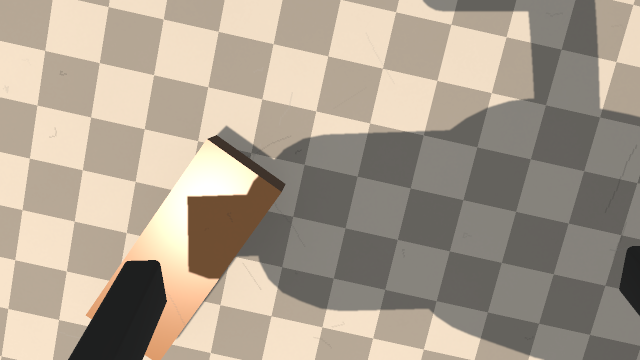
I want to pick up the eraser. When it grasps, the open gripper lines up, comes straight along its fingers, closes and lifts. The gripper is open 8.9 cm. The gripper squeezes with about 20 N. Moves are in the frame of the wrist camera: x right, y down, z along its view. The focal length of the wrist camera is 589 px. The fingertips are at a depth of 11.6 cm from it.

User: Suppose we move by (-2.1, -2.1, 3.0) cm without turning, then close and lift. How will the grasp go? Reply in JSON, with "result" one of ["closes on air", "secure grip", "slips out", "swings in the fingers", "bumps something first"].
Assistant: {"result": "slips out"}

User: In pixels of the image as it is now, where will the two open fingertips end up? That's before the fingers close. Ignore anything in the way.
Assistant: (113, 176) and (471, 164)

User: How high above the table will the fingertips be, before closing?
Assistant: 0.8 cm

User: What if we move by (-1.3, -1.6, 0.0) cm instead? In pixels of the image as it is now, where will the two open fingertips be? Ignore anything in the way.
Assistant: (98, 198) and (551, 184)

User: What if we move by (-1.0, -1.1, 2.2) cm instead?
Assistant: (147, 215) and (528, 203)
